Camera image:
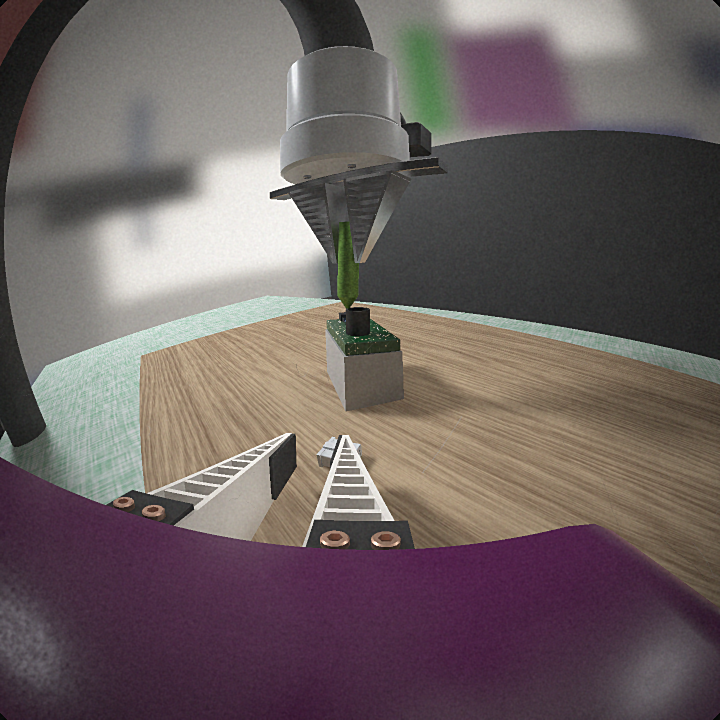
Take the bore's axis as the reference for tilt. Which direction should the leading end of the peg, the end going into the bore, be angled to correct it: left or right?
right

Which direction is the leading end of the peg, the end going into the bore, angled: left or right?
left

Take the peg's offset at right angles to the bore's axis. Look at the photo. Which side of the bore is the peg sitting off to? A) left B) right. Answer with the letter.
A
